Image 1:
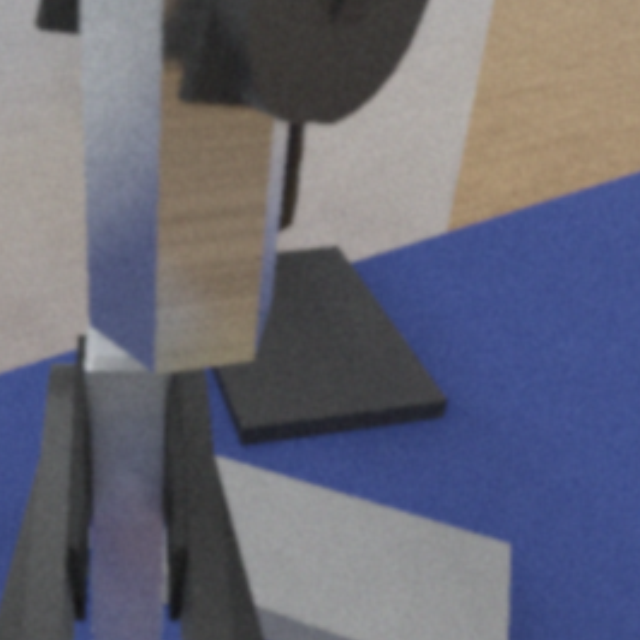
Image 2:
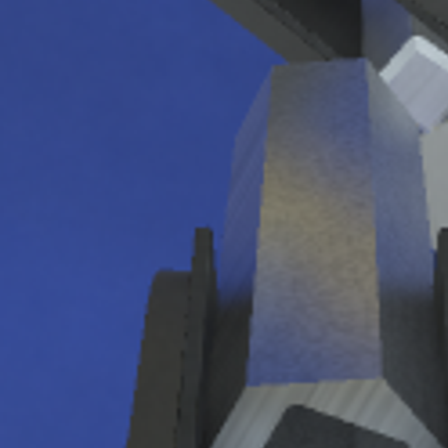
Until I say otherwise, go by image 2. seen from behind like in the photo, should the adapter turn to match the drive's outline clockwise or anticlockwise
clockwise
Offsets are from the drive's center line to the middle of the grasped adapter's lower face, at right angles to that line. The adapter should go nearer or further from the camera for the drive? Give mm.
Further, 1.9 mm.
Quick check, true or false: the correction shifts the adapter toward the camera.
False
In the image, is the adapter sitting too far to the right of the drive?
No
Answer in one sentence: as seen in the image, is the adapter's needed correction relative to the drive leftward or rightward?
Its needed correction is rightward.
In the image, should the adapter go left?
No
